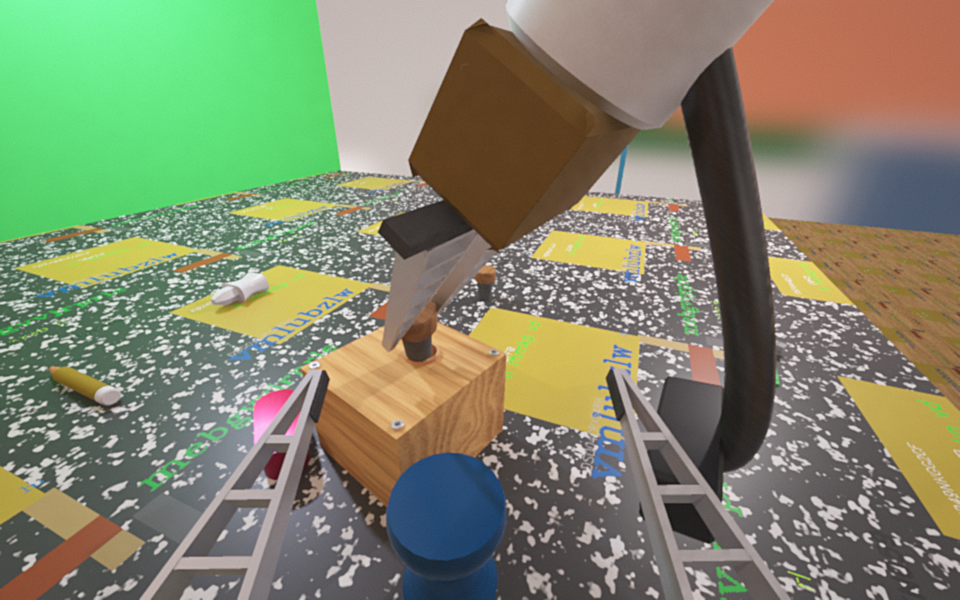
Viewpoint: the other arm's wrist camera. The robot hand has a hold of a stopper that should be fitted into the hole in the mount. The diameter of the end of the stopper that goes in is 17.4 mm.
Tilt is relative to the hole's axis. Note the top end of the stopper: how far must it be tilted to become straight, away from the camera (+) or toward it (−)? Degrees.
17°

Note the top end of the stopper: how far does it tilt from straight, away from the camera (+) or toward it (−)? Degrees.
-17°

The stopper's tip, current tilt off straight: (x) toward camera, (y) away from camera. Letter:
y

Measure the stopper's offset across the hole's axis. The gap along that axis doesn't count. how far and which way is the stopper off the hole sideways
2 mm left

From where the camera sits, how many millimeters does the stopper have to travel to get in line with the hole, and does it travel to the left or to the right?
2 mm, to the right

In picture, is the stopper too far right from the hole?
No

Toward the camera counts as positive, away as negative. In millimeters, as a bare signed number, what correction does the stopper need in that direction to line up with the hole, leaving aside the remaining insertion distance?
-4

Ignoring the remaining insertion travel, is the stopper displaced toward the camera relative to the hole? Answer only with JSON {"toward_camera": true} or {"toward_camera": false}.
{"toward_camera": true}
